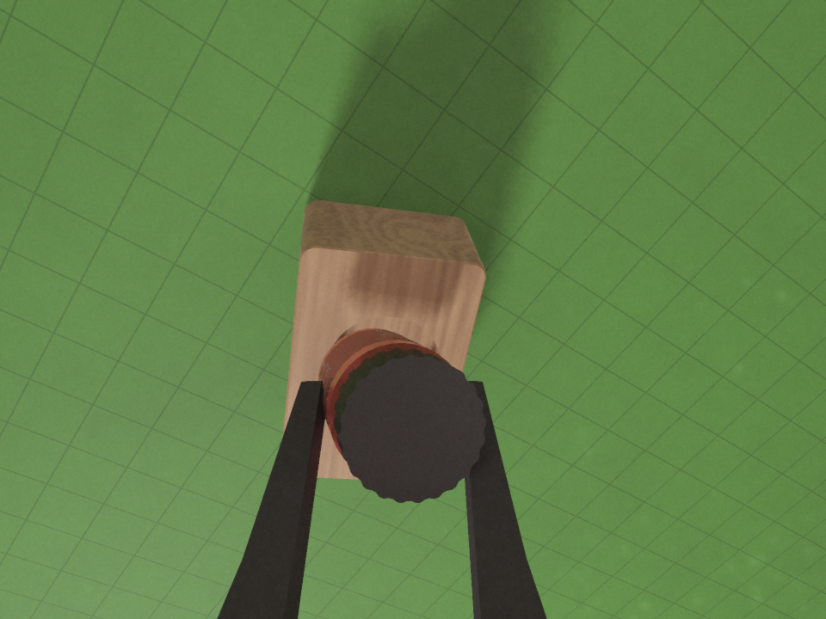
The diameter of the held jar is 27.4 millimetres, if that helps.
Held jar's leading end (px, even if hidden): [371, 381]
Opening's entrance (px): [384, 364]
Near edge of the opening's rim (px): [379, 316]
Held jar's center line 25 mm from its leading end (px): [387, 400]
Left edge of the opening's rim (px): [328, 370]
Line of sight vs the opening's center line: 34.9°
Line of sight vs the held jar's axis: 12.0°
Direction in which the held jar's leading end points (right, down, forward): [-0.20, -0.06, 0.98]
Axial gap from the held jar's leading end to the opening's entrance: 10.1 mm
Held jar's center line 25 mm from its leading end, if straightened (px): [377, 449]
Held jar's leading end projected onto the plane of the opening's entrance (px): [369, 359]

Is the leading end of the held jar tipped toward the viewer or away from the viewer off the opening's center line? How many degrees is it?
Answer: 26.5° away

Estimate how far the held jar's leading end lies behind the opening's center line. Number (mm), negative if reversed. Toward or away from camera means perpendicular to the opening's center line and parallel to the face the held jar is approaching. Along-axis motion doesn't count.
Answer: -2.2

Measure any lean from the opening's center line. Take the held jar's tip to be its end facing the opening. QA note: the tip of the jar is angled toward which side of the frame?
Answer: Left
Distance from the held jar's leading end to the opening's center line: 4.3 mm
